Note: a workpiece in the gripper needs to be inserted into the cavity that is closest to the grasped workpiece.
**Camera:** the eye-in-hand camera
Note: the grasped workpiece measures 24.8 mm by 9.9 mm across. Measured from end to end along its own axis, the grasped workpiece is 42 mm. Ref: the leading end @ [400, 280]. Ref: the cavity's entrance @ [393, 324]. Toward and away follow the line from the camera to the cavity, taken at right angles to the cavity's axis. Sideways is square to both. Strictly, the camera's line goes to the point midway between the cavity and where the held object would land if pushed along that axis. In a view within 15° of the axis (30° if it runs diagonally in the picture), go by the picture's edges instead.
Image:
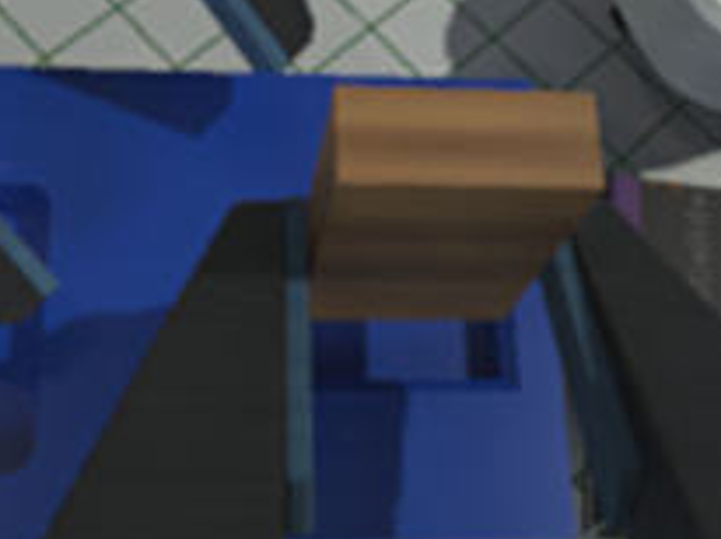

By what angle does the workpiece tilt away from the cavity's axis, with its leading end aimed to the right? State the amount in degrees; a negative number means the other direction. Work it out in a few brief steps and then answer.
Leading end at [400, 280]
30 mm back along its center line: [445, 186]
If it were straight, that would be at [445, 184]
The difference has a component of 1.0 px to the right
At about 9.98 px/mm, that's 1.0 / 9.98 = 0.1 mm
Its back end leans asin(0.1 / 30) = 0° that way
=> 0

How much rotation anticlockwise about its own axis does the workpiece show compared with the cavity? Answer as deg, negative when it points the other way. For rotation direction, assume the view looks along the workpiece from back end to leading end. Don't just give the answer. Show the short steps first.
Across its leading end, its midline runs from [298, 279] to [500, 281]
Matched to the cavity, that would run from [298, 279] to [500, 281]
So it's rolled about 0°
=> 0

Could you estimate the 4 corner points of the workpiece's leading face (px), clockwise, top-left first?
[297, 240], [497, 243], [503, 320], [298, 319]

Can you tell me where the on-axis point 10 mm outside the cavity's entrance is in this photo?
[404, 300]

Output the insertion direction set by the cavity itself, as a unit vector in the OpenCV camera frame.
[-0.11, 0.42, 0.90]

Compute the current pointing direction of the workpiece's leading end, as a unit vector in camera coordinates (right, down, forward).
[-0.12, 0.41, 0.90]

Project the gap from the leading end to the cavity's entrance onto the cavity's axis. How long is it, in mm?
13.6 mm

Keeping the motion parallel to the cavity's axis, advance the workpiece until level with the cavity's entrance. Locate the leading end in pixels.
[384, 314]
